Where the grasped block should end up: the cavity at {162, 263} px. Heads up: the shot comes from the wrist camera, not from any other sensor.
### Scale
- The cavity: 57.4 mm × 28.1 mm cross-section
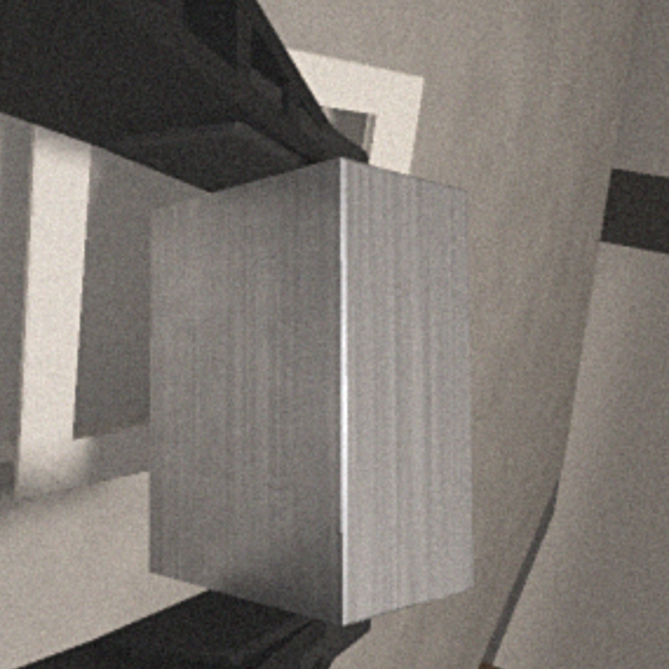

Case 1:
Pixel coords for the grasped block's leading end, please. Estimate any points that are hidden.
(215, 388)

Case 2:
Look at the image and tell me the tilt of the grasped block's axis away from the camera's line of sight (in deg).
35°

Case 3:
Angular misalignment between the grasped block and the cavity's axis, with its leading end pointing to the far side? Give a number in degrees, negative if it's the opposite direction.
9

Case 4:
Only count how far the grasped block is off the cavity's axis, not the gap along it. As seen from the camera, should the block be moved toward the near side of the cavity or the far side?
near

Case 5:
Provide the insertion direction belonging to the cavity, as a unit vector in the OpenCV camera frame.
[-0.72, -0.28, 0.64]

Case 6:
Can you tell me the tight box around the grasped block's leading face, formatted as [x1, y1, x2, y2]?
[149, 214, 272, 568]

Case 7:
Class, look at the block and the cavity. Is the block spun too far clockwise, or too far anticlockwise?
clockwise

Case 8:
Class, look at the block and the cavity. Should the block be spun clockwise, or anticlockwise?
anticlockwise

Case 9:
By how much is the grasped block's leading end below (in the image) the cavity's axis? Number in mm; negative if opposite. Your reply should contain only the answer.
14.5

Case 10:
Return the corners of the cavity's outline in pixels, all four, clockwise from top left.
(95, 70), (249, 94), (214, 414), (72, 440)

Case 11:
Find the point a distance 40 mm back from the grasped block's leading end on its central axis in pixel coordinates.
(405, 387)

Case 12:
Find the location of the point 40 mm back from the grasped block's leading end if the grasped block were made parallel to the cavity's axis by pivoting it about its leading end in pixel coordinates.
(405, 489)

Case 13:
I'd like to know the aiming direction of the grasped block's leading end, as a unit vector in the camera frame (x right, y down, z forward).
[-0.71, 0.05, 0.70]

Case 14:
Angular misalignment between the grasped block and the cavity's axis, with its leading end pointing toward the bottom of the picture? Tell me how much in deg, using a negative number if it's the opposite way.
17

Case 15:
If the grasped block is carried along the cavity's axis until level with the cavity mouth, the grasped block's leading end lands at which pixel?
(155, 356)

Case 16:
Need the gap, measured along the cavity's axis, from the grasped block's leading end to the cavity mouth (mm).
16.9 mm

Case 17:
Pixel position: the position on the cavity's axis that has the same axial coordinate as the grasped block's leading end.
(225, 288)

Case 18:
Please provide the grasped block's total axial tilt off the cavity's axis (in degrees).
19°
